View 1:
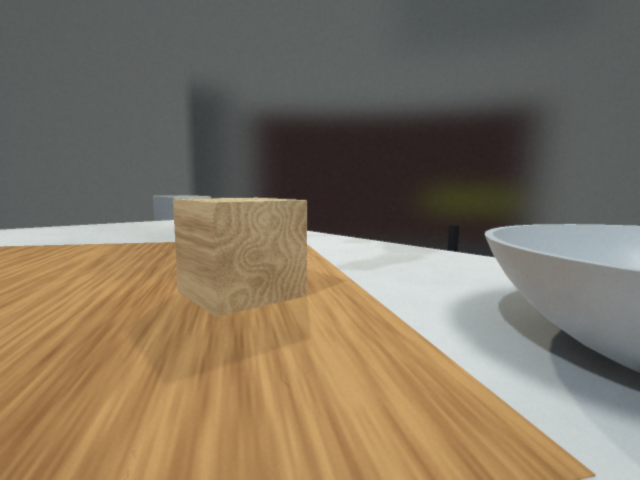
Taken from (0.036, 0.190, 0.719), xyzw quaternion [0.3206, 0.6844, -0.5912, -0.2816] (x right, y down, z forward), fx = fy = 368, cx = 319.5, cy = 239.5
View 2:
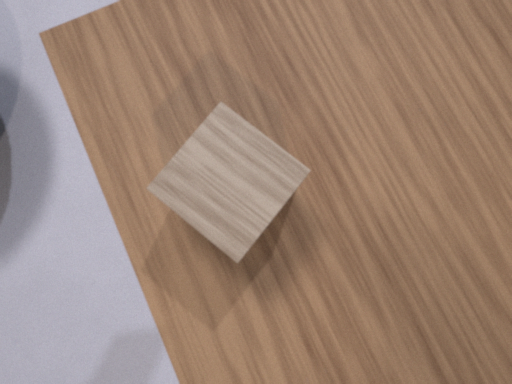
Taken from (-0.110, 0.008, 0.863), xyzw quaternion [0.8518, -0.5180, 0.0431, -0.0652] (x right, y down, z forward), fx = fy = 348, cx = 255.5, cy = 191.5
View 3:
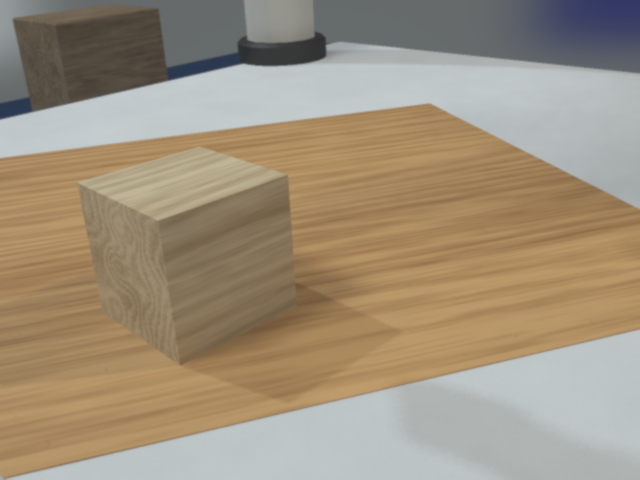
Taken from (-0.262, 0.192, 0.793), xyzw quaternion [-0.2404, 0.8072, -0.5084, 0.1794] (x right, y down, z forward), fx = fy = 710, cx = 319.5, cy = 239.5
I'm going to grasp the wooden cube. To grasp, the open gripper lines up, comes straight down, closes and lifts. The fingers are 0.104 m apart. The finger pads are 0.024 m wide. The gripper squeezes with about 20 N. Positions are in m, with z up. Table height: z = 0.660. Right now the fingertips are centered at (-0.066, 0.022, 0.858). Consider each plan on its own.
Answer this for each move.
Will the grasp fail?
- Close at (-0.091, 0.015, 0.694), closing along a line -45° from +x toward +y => No.
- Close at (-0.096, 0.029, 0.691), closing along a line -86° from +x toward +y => No.
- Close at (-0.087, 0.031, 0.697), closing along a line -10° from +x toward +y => No.
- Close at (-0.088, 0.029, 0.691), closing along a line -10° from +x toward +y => No.
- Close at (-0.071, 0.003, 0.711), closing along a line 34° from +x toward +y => Yes.
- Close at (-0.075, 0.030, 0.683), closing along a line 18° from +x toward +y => No.
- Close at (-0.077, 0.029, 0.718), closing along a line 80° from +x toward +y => Yes.
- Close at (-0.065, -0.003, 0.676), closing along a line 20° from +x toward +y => Yes.
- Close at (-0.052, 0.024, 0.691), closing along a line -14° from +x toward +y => Yes.
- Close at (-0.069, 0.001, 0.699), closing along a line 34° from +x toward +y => Yes.
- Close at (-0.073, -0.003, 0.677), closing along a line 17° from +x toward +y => Yes.
